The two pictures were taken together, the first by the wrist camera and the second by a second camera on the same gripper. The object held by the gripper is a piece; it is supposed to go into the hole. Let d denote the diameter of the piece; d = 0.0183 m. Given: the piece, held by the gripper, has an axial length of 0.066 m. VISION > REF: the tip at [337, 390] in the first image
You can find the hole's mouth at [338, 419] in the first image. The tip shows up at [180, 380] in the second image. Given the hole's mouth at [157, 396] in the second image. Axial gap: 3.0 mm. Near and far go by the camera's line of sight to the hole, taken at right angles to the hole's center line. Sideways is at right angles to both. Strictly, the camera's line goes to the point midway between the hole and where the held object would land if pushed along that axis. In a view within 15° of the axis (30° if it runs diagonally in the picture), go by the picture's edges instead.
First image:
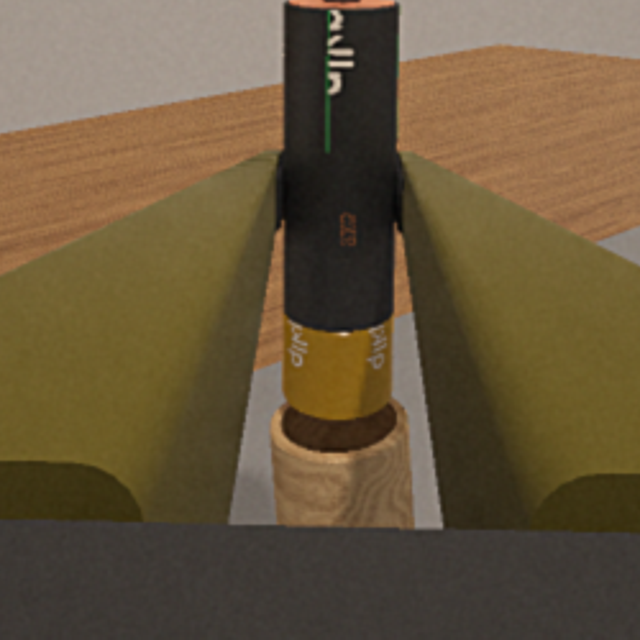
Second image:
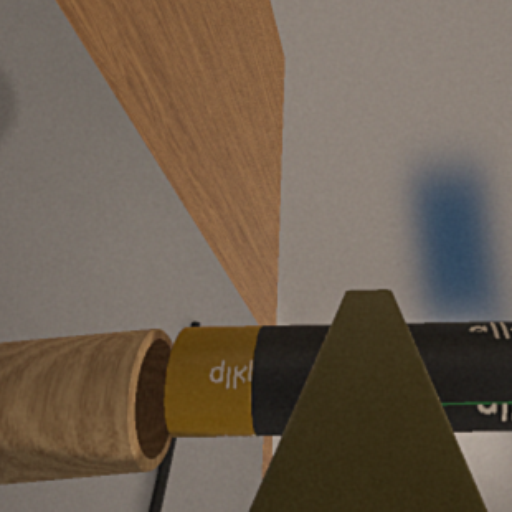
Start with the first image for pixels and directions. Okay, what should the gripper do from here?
Tilt the piece's back end 4° to the left, pivoting on its tip. Move the piece 3.5 mm nearer to the camera. Then push it straight in.
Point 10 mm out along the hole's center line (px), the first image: [334, 360]
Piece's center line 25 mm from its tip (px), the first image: [338, 246]
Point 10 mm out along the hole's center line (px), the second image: [214, 391]
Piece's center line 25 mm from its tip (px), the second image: [318, 377]
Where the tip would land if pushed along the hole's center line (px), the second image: [163, 381]
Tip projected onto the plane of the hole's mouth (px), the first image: [338, 407]
